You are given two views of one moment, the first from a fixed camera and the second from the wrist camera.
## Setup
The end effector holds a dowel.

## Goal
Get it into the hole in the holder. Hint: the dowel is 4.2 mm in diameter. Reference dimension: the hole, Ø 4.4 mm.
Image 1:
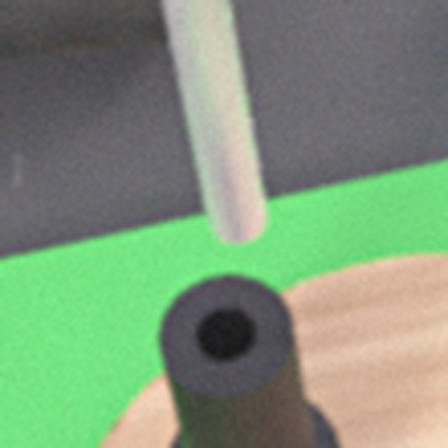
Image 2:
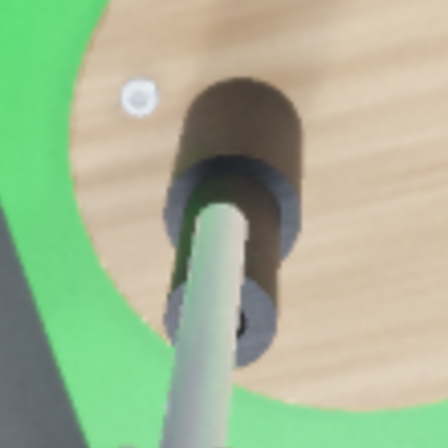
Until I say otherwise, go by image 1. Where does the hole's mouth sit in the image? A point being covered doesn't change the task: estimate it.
[226, 334]
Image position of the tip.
[237, 218]
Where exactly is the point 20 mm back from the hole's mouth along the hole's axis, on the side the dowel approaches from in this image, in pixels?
[196, 193]
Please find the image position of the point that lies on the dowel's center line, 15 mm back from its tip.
[217, 110]
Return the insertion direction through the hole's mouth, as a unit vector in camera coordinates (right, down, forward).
[0.03, 0.60, 0.80]
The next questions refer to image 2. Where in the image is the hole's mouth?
[220, 322]
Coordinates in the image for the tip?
[221, 226]
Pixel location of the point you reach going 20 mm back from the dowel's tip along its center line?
[206, 342]
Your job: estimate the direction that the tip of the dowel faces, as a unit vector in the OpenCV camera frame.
[0.00, -0.19, 0.98]
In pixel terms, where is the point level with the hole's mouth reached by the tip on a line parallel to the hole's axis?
[221, 225]
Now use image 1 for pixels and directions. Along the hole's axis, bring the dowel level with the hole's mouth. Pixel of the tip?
[238, 219]
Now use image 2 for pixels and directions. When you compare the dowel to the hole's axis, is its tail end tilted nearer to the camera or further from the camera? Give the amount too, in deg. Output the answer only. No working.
0 deg
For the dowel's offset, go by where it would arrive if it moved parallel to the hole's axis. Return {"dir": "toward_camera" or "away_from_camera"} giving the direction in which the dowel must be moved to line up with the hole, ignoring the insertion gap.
{"dir": "away_from_camera"}
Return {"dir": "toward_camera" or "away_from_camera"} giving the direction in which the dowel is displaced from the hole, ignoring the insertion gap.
{"dir": "toward_camera"}
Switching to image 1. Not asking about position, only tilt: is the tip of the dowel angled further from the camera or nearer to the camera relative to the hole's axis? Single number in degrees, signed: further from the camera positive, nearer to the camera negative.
0
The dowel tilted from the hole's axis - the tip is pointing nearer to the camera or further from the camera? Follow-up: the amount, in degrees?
0 deg
